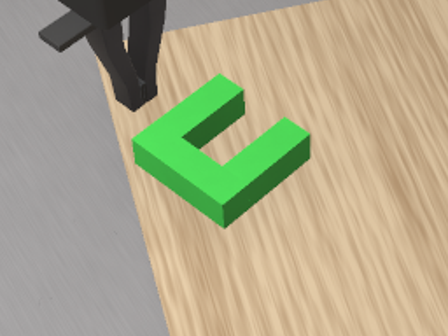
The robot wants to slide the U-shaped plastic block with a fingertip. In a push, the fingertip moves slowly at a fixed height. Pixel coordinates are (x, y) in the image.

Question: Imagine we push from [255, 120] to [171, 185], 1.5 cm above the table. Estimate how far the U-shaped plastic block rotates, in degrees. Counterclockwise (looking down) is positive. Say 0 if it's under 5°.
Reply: 0
